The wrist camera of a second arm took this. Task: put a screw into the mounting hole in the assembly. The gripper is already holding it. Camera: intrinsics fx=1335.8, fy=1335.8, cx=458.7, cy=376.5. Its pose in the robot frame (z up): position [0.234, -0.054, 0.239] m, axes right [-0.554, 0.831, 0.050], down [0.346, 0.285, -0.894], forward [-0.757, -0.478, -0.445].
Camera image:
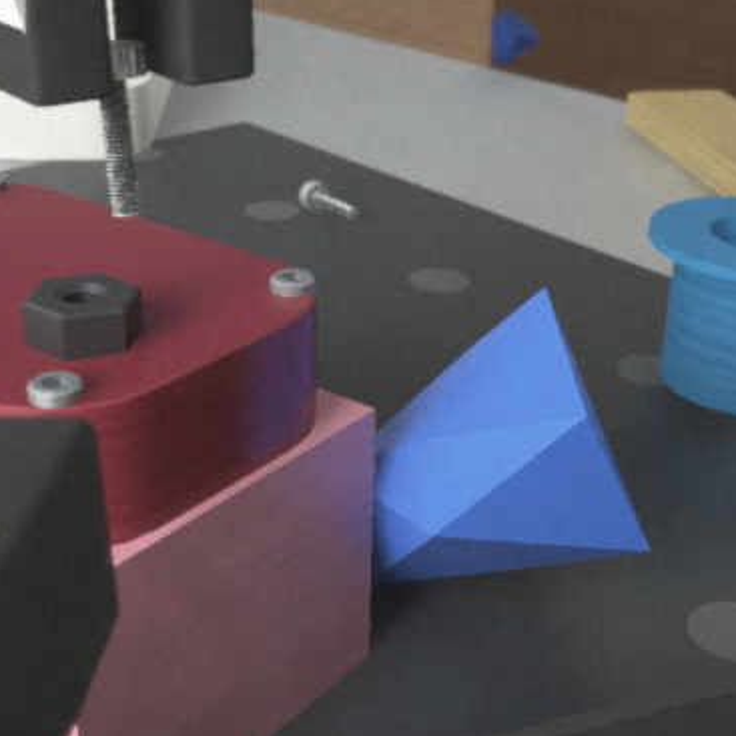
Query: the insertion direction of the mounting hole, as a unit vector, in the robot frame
[0.00, 0.00, -1.00]
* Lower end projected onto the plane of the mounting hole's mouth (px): (131, 282)
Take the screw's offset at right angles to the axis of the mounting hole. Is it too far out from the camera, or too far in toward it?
Too far out from the camera, 2.0 mm.
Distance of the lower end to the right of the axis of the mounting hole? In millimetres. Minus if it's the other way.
4.9
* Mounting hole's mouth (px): (81, 293)
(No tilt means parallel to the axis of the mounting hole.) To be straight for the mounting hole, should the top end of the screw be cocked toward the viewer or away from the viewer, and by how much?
Toward the viewer, 5°
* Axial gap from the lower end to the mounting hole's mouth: 7.5 mm
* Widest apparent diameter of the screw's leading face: 31 px
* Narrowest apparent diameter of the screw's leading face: 8 px
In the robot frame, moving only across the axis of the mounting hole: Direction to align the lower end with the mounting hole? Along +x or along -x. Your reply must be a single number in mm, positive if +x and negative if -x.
5.0
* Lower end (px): (126, 213)
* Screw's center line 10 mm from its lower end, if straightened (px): (120, 115)
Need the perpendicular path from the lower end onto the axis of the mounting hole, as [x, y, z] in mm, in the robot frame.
[5.0, -1.8, 0.0]
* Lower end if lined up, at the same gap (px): (76, 222)
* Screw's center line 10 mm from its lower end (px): (115, 113)
